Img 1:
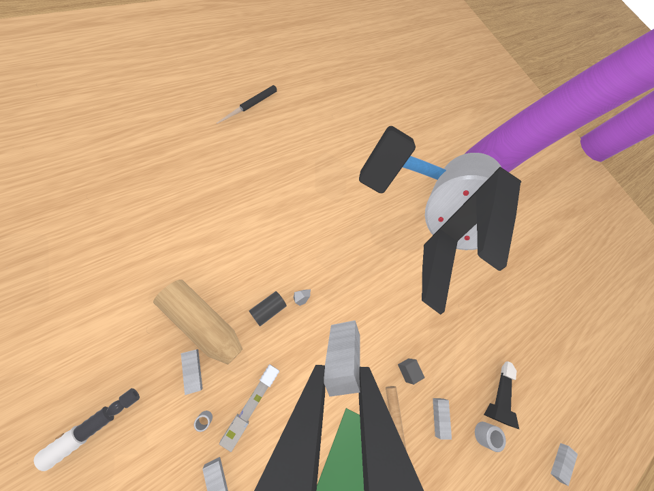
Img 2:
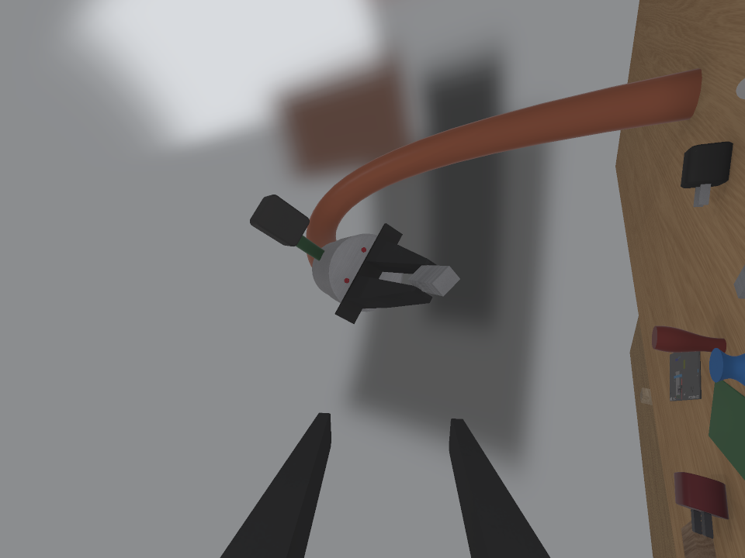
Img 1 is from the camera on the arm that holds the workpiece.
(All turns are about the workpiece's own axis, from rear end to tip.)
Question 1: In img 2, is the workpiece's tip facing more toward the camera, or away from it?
Toward

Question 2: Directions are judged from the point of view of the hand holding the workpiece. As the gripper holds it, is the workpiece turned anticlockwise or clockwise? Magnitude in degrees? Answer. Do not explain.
Anticlockwise, 17.2°

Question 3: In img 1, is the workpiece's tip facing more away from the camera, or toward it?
Away

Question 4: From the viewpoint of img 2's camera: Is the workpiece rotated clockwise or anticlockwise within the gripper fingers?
Clockwise

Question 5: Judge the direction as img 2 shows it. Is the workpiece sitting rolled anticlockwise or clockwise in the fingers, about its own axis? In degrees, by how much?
Clockwise, 17.2°
